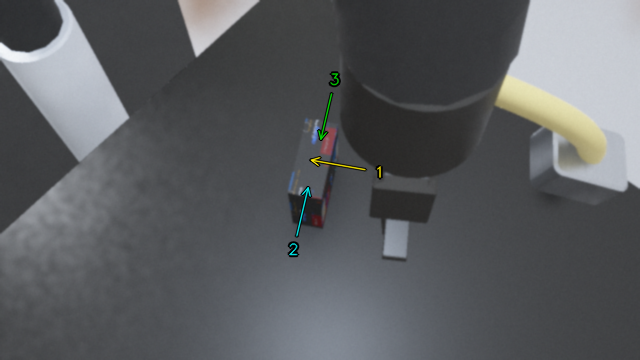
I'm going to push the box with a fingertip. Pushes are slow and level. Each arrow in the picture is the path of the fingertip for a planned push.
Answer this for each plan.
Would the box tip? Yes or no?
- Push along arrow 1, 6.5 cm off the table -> Yes
